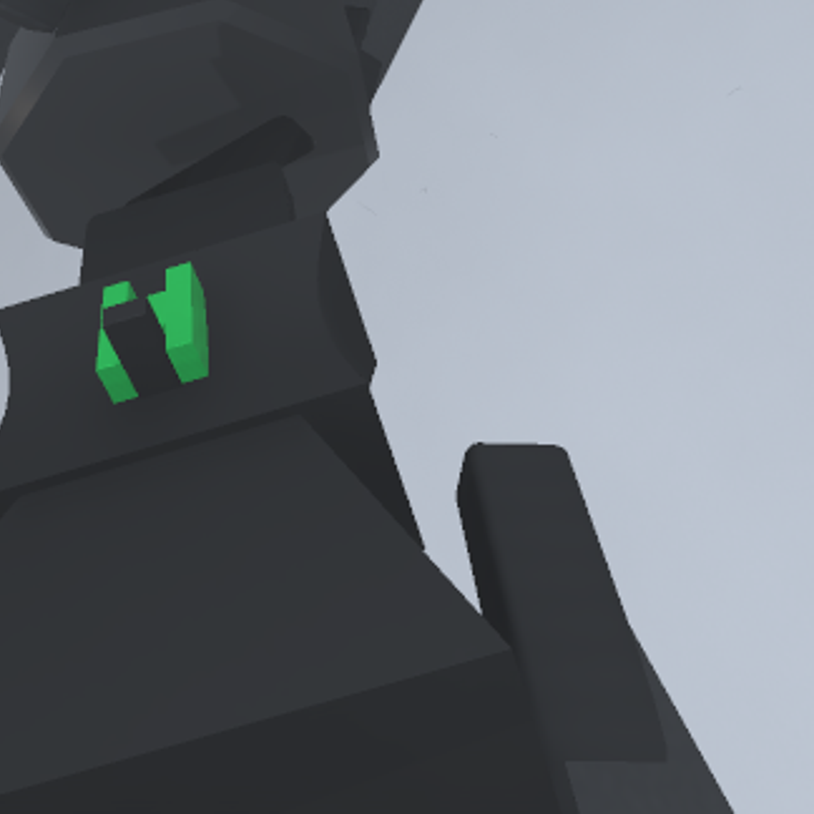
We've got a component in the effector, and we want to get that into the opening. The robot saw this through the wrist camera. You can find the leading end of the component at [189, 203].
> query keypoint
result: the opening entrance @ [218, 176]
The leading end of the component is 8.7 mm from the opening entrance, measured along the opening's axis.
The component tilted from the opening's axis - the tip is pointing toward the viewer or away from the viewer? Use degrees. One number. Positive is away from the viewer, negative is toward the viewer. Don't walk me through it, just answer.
10
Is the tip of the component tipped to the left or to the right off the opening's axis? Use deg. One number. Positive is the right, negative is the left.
0
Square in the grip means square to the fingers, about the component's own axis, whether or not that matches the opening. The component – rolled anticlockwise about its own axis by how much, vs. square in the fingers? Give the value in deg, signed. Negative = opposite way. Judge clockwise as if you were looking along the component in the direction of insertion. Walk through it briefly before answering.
Across its tip, its midline runs from [99, 231] to [280, 176]
Square in the fingers, that would run from [93, 207] to [284, 200]
So it's rolled about 19° anticlockwise
Final answer: 19
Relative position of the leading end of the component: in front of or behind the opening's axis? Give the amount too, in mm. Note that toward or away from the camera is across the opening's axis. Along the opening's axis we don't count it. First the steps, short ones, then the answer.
Tip at [189, 203], opening at [218, 176]
Gap along the axis ≈ 8.7 mm
Pushed straight in, it lands at [187, 147]
Its miss has a component of 31.9 px toward the viewer
Scale that way ≈ 5.03 px/mm
Offset = 31.9 / 5.03 = 6.3 mm
Final answer: 6.3 mm in front
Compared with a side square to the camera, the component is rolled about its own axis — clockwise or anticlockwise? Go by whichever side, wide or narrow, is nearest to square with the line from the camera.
anticlockwise
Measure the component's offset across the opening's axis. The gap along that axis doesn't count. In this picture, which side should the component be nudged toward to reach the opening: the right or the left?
It should be nudged toward the right.
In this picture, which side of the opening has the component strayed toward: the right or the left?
It has strayed toward the left.
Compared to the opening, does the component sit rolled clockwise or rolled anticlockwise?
clockwise
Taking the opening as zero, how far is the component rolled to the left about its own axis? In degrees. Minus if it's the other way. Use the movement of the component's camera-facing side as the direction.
-20
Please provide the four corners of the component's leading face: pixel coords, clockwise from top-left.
[91, 216], [275, 160], [286, 192], [106, 245]
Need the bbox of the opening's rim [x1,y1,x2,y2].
[125, 115, 313, 232]
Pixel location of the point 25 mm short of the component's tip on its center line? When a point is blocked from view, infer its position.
[195, 397]
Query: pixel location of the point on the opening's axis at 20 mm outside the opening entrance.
[230, 319]
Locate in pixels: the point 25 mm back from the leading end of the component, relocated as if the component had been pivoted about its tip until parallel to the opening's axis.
[199, 424]
